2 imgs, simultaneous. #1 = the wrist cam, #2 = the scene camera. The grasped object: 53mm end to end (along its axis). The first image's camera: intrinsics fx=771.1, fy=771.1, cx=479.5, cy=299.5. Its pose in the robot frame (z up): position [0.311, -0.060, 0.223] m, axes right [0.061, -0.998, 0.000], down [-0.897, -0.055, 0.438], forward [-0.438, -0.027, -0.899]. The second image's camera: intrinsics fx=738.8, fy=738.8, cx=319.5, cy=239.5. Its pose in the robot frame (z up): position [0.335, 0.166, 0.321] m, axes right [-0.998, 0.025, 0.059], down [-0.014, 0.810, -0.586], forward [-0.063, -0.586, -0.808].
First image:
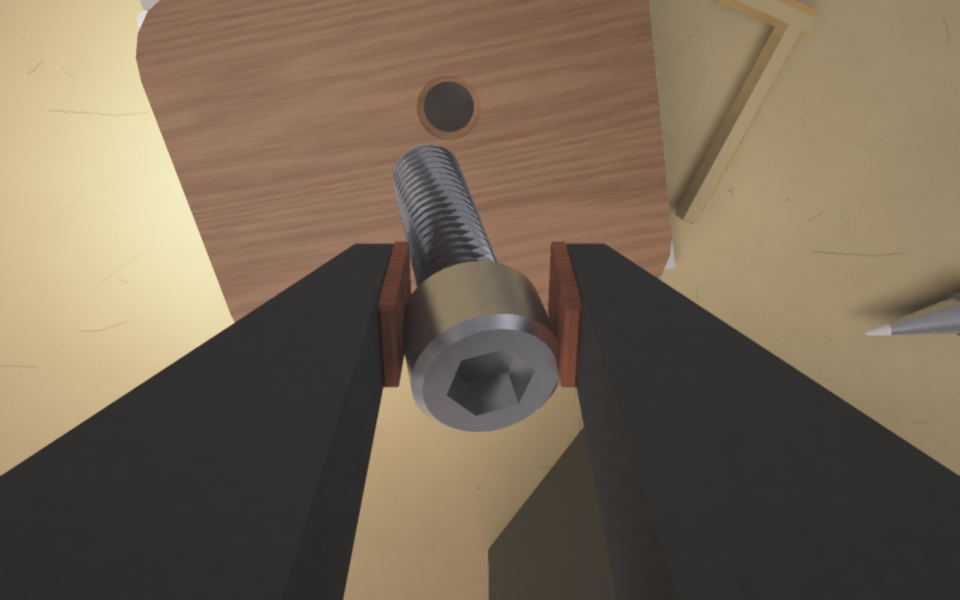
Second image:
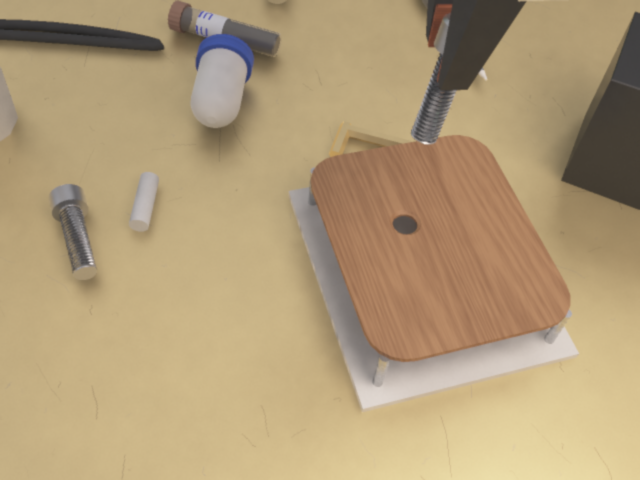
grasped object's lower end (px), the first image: (426, 173)
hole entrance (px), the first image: (448, 108)
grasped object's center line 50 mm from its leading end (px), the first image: (485, 365)
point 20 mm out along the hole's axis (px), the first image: (445, 127)
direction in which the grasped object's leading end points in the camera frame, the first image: [-0.20, -0.59, 0.78]
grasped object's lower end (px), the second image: (423, 137)
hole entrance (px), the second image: (405, 222)
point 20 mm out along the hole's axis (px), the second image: (411, 196)
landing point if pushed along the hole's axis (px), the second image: (401, 225)
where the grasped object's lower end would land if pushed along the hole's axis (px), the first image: (442, 99)
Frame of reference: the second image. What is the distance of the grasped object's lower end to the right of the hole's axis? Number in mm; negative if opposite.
-1.5
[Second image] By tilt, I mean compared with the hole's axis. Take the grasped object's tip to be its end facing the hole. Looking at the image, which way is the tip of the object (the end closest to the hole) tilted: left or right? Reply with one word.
left
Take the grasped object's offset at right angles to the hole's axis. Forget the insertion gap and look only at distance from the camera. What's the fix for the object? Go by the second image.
Move it away from the camera.
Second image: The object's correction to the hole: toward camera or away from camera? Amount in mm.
Away from camera, 2.2 mm.
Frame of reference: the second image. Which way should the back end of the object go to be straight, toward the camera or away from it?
Toward the camera, by 15°.
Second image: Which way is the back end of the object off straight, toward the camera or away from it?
Away from the camera, by 15°.
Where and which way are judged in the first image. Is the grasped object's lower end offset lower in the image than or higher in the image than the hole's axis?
higher
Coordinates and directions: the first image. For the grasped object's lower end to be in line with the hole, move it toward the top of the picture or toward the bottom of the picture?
down
